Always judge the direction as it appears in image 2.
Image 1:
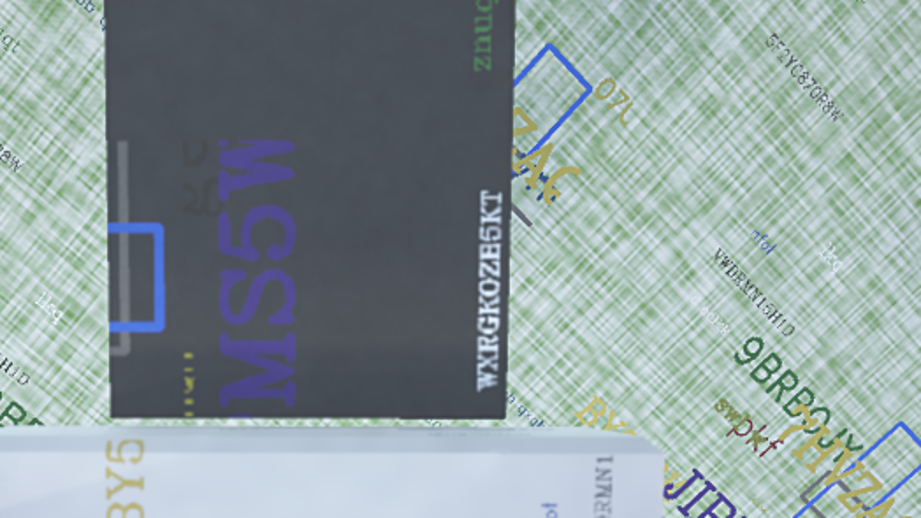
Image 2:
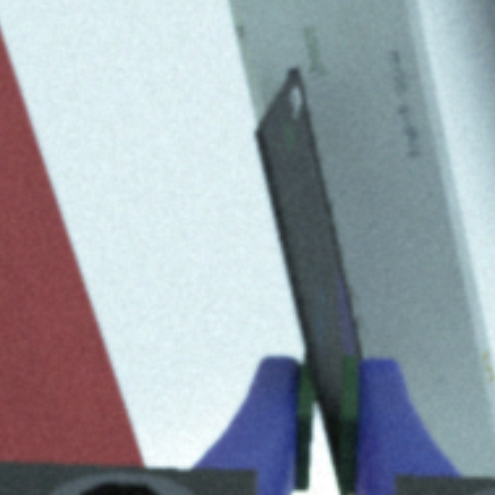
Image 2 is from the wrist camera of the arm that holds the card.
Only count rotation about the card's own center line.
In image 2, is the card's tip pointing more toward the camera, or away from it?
Away
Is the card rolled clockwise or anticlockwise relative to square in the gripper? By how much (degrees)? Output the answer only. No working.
14° anticlockwise
